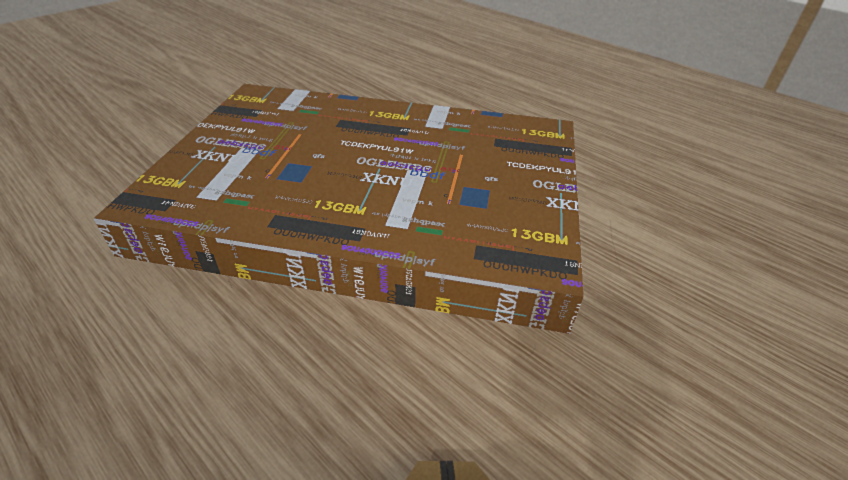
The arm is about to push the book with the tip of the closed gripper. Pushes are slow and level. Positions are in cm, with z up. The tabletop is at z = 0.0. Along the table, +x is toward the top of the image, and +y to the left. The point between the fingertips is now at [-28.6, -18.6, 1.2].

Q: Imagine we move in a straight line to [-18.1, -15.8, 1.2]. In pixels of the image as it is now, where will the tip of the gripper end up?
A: [378, 239]

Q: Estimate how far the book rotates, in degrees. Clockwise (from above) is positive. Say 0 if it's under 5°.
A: 0
